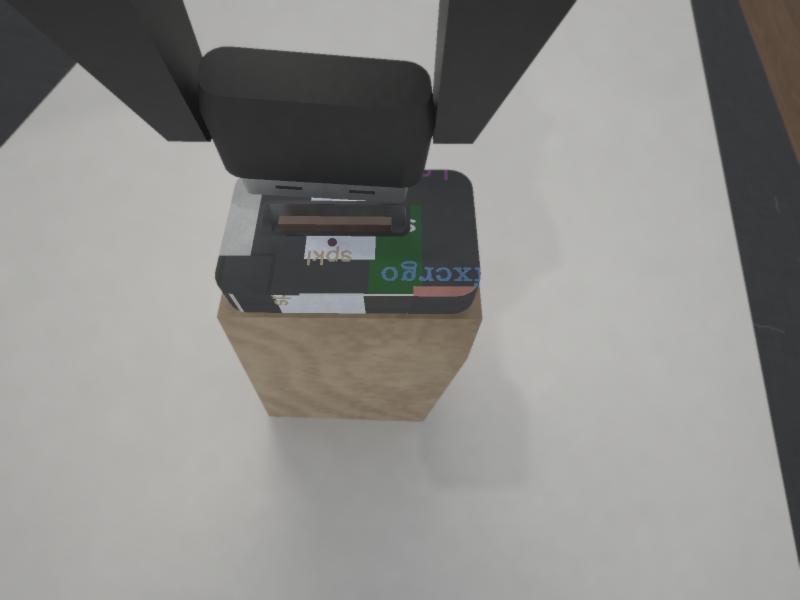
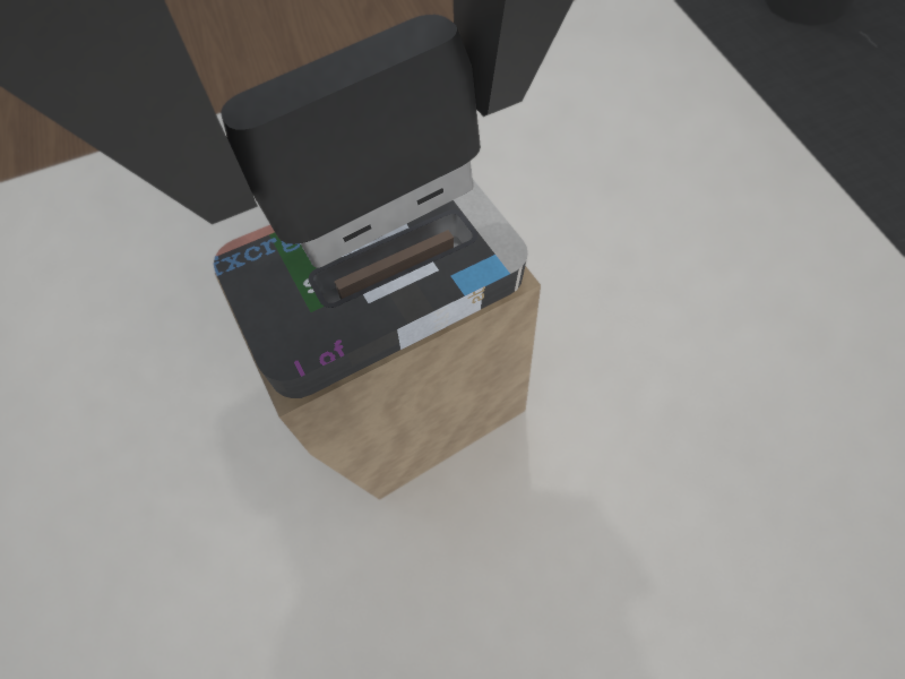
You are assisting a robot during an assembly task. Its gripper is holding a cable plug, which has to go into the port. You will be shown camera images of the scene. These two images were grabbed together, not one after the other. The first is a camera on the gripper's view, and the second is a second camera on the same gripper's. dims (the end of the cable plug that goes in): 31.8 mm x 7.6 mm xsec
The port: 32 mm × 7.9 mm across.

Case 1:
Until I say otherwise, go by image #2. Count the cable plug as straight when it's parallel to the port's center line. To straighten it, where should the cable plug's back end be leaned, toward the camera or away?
It should be leaned toward the camera.
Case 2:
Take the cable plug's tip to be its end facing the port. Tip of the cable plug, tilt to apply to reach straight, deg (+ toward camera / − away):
-6°
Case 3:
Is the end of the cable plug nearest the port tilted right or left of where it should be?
right
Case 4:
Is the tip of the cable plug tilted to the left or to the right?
The tip is tilted to the right.
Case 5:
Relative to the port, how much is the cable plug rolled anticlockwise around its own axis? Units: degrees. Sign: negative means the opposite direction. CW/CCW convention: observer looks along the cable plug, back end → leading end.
0
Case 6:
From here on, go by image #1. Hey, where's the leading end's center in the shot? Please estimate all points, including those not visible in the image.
(327, 183)
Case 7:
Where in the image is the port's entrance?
(334, 218)
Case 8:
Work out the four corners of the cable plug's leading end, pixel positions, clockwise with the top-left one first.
(250, 162), (406, 172), (405, 203), (245, 194)
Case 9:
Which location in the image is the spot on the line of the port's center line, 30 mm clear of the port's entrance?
(313, 103)
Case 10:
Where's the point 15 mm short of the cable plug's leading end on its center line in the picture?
(322, 132)
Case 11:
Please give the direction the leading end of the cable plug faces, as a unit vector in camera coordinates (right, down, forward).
[-0.09, 0.33, 0.94]
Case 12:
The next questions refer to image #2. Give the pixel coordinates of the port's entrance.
(395, 256)
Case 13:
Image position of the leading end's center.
(389, 216)
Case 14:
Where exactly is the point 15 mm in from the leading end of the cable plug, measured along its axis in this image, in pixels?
(365, 143)
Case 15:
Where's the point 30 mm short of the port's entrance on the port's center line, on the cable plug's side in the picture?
(376, 127)
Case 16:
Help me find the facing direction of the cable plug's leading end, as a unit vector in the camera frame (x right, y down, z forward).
[0.14, 0.54, 0.83]
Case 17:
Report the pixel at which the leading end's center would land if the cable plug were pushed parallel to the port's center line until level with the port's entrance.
(395, 256)
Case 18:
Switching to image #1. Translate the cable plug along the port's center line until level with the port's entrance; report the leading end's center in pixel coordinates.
(334, 218)
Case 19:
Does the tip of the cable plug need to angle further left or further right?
Further right
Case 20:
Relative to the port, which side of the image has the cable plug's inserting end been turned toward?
Left
